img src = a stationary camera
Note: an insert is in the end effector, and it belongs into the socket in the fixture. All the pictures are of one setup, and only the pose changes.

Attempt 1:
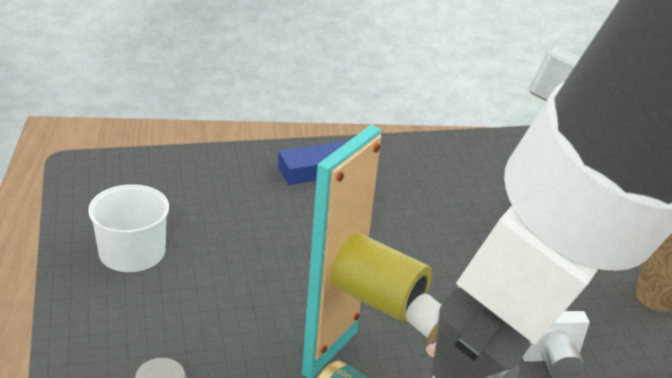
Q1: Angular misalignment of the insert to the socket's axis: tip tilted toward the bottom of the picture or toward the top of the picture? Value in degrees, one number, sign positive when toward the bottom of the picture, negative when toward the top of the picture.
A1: -13
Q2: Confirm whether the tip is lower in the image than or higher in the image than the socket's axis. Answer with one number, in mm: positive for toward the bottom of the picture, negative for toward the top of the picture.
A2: 6
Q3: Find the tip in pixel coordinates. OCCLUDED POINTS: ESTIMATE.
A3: (417, 306)

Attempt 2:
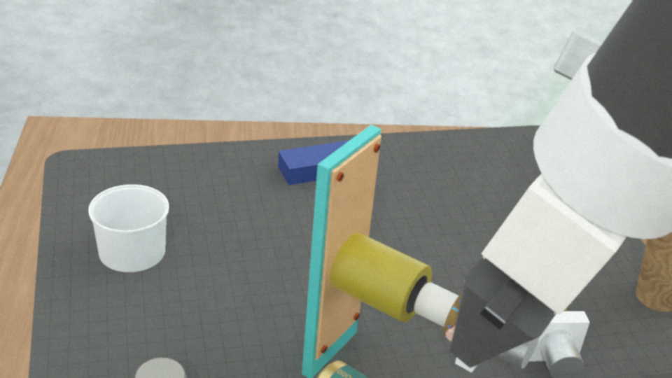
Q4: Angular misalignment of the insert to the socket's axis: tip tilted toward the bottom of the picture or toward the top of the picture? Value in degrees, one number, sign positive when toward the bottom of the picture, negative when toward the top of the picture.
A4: 0
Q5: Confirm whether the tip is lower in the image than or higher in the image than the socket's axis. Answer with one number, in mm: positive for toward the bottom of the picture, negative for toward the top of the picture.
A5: 0
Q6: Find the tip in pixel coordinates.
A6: (422, 297)

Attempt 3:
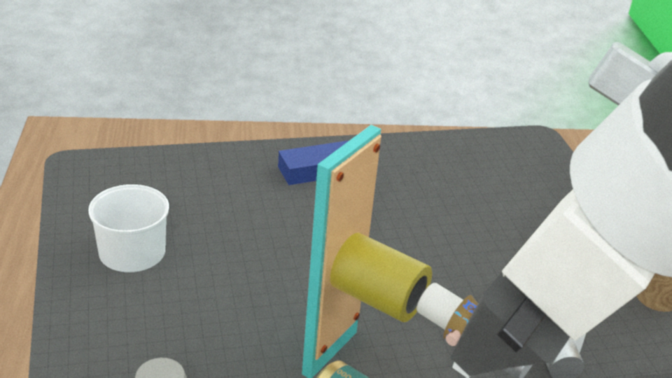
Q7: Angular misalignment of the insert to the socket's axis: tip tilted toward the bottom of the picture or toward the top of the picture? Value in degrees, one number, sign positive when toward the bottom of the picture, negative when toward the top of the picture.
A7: -6
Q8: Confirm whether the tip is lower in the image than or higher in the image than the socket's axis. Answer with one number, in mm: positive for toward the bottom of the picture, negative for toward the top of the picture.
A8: -1
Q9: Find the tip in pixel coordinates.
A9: (426, 297)

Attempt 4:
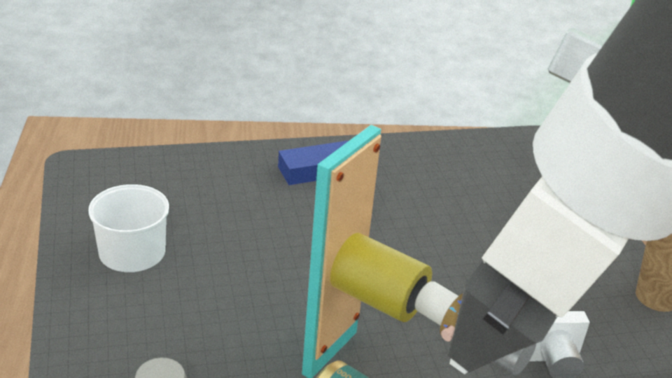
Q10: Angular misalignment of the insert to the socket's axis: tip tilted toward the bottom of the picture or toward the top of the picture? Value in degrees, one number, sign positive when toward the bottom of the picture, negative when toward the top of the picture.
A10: -5
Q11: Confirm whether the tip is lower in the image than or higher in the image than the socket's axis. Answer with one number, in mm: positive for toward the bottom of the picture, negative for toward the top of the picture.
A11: -1
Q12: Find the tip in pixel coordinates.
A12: (425, 295)

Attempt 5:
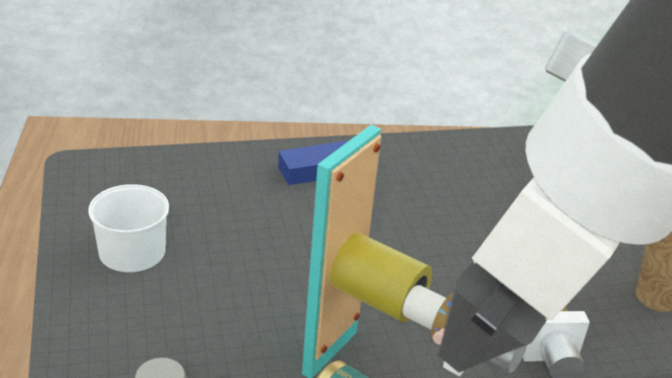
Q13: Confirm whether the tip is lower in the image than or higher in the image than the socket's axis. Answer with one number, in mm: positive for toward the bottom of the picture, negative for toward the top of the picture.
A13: 4
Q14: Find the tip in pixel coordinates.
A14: (411, 300)

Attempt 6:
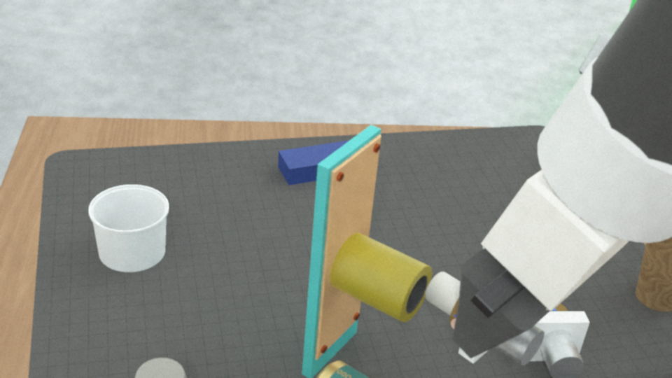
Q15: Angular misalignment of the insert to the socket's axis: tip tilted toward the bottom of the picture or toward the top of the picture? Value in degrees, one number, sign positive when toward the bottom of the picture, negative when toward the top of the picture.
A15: -6
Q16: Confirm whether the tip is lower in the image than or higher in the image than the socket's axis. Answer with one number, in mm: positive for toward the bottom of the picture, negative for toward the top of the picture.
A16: -9
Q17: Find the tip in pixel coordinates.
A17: (435, 285)

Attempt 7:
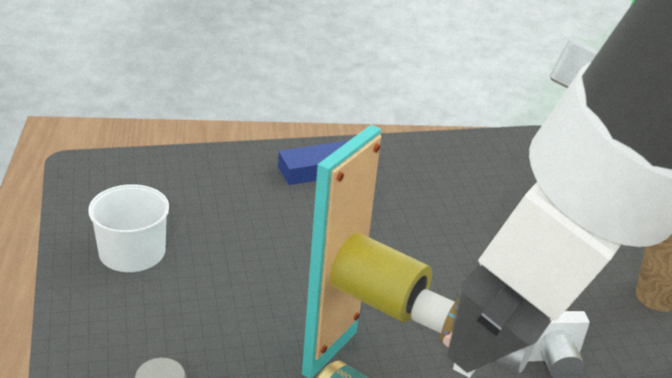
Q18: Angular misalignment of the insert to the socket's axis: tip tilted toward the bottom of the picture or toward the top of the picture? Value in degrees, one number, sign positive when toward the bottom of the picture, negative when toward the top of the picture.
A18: 2
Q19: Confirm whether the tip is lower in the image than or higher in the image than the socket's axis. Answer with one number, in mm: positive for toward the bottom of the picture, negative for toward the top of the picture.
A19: 4
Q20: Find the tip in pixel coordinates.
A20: (419, 304)
